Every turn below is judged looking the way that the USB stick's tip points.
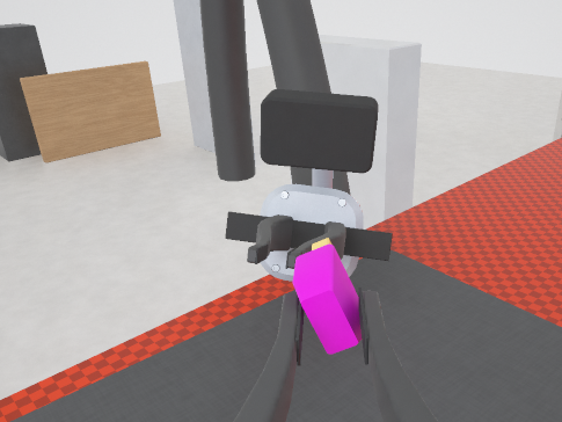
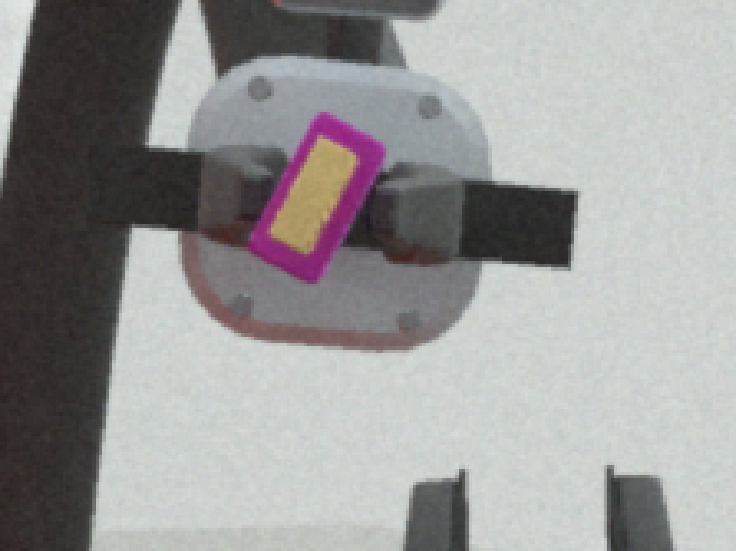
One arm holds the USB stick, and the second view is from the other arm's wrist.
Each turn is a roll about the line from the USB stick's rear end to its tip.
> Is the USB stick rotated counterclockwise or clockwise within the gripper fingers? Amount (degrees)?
23° counterclockwise
